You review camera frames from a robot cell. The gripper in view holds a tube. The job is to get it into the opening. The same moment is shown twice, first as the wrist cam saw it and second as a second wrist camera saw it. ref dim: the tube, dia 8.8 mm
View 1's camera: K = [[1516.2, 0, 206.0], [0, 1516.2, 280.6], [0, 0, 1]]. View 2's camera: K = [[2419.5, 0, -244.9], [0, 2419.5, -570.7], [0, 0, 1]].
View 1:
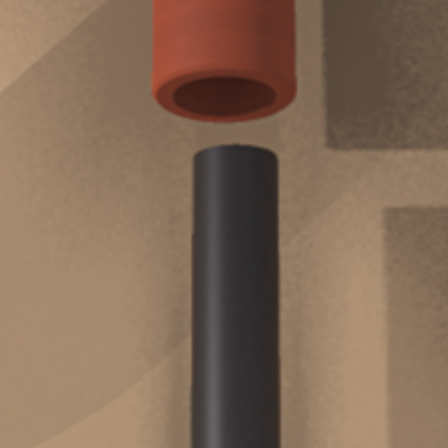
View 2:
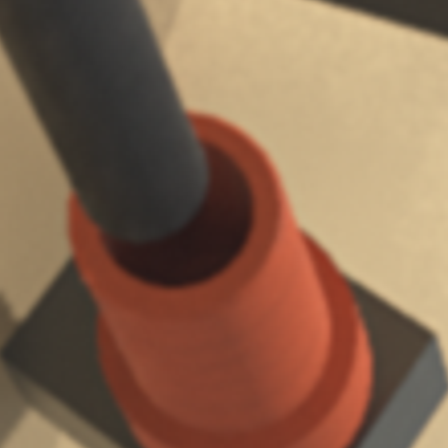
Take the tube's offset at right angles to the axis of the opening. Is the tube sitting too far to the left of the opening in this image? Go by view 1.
No
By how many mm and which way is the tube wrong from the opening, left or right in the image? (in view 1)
1.1 mm right
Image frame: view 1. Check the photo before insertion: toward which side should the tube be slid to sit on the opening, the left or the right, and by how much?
The left, 1.1 mm
